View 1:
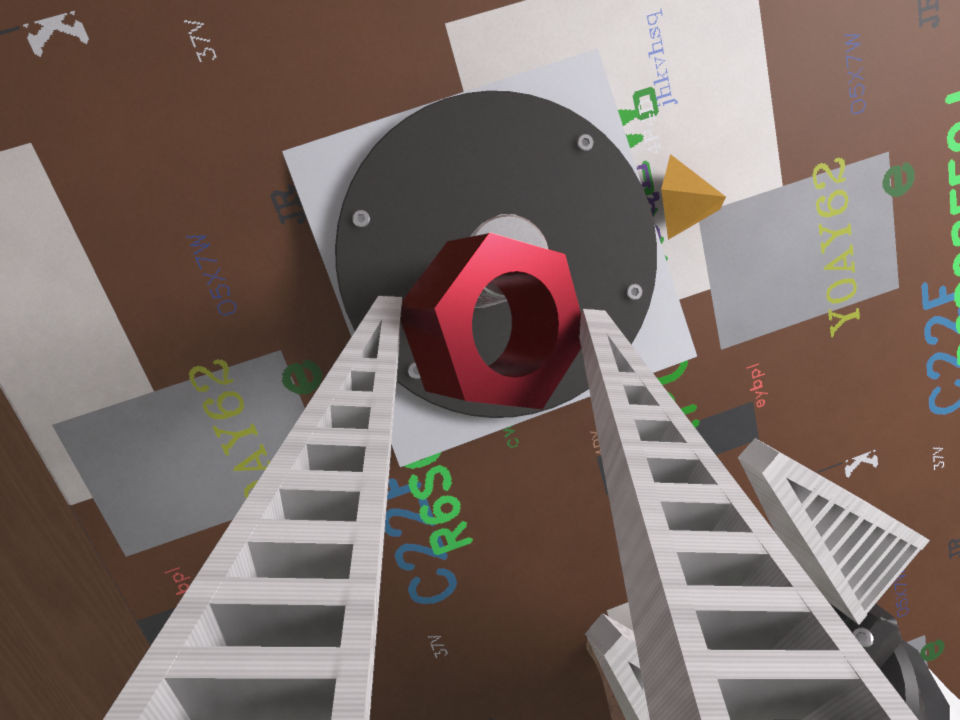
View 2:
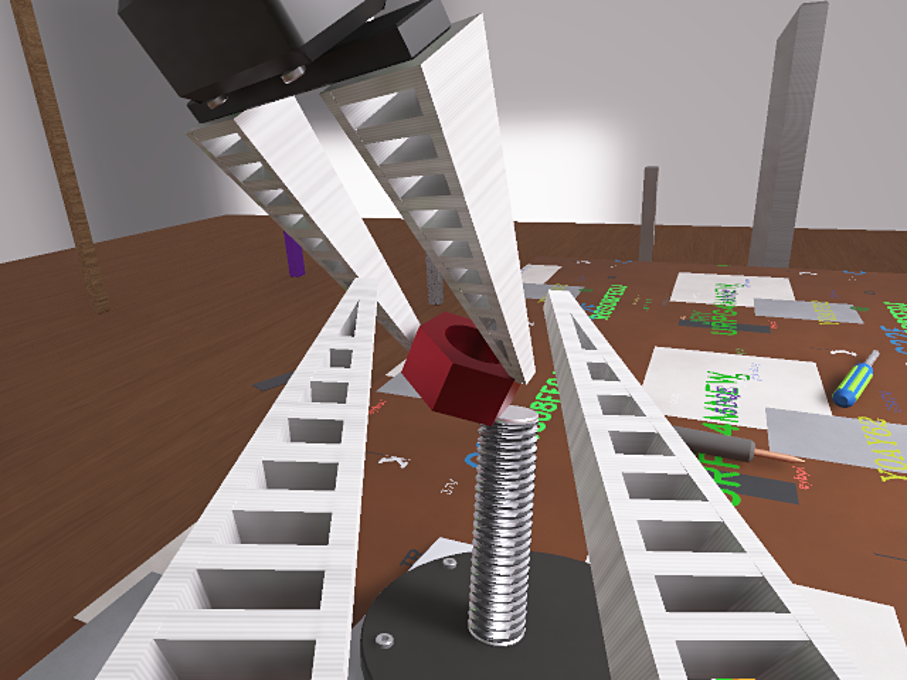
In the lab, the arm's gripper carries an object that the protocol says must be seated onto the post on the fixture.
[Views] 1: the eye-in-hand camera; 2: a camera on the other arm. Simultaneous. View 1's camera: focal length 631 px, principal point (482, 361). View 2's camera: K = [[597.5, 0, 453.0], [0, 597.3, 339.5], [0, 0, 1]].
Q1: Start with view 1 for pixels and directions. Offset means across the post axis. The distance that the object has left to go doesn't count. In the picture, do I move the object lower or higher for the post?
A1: Move it higher in the picture.

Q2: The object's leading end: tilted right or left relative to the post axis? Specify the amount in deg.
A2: left, 26°

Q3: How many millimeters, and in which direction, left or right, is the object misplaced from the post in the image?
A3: 9.1 mm, left

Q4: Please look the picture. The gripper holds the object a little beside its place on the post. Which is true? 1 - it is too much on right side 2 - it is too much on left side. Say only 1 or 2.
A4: 2

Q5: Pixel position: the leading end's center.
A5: (472, 323)

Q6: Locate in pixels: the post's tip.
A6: (508, 256)

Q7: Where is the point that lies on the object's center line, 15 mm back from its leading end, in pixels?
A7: (511, 324)

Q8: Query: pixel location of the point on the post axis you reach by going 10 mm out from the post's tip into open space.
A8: (515, 251)

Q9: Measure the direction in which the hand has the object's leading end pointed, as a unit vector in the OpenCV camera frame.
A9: [-0.53, -0.07, 0.85]

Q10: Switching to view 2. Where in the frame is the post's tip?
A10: (509, 411)

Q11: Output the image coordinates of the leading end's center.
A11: (457, 388)

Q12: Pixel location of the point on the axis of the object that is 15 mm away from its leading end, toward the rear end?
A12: (474, 349)

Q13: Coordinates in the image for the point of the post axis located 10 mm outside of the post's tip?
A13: (510, 381)

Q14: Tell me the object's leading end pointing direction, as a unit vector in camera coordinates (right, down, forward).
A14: [-0.35, 0.83, 0.43]

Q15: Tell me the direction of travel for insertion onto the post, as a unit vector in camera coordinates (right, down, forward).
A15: [-0.04, 0.99, 0.14]

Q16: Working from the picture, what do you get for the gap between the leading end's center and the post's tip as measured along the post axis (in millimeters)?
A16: 8.1 mm

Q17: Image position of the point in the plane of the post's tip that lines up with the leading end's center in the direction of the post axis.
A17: (455, 414)

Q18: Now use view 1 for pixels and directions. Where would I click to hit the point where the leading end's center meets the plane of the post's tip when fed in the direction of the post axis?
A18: (469, 323)
